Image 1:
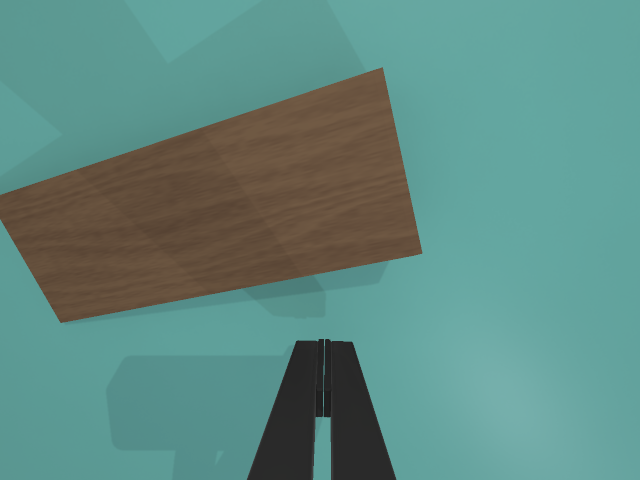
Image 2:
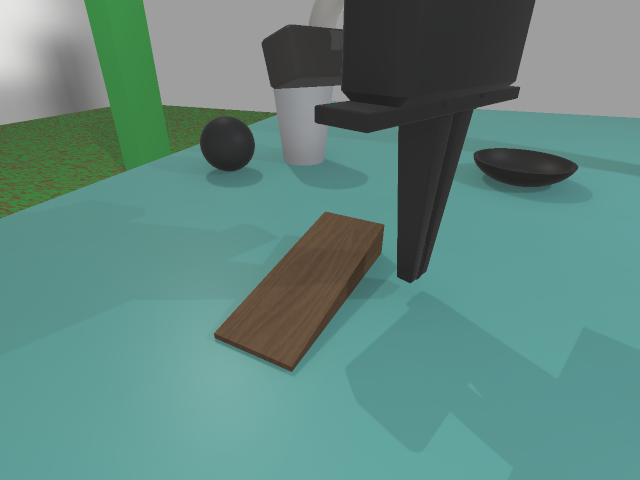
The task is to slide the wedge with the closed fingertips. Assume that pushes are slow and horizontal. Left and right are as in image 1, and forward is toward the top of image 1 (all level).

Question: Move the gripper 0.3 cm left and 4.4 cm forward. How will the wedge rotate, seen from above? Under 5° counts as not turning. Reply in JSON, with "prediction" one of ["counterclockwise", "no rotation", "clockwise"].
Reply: {"prediction": "counterclockwise"}

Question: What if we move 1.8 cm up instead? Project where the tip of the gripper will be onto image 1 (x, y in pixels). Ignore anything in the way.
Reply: (323, 395)

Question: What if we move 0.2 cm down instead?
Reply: (324, 347)

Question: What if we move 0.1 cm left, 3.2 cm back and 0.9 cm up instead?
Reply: (318, 459)

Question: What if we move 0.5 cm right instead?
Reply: (339, 351)

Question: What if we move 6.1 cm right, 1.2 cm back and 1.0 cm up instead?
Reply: (537, 410)

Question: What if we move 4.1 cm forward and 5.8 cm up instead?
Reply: (320, 348)
